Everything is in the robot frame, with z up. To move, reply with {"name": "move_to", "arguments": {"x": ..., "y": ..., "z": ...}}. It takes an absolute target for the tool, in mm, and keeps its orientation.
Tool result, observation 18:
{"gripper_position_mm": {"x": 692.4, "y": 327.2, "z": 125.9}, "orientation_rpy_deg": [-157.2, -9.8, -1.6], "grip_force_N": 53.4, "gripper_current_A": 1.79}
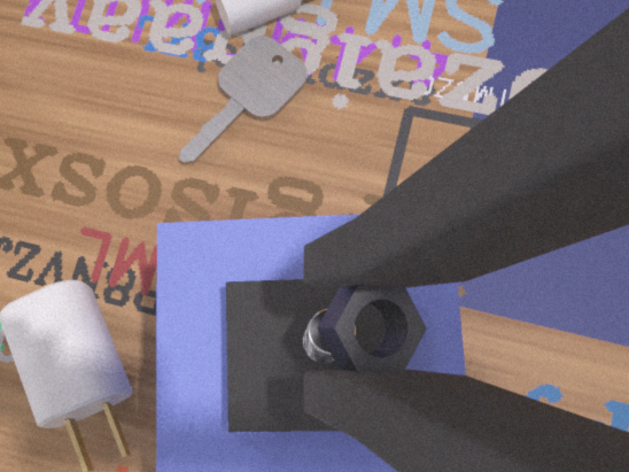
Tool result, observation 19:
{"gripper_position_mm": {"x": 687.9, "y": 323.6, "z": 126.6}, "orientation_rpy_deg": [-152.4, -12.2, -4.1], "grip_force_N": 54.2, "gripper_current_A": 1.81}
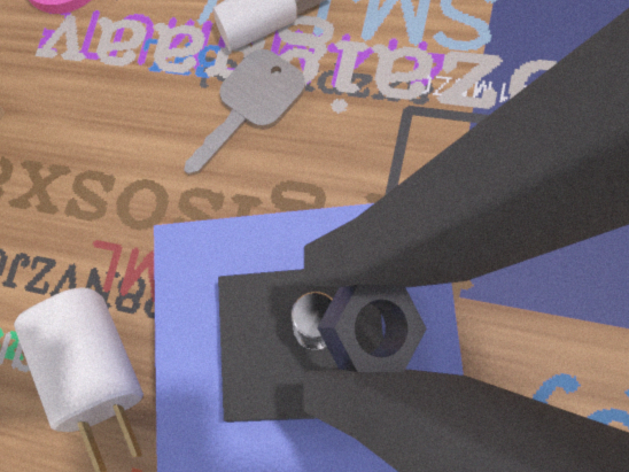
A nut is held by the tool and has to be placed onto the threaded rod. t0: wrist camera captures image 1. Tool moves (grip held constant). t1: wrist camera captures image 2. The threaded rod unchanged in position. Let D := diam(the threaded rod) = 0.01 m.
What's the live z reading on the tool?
126.6 mm
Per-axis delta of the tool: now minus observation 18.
{"x": -4.5, "y": -3.6, "z": 0.7}
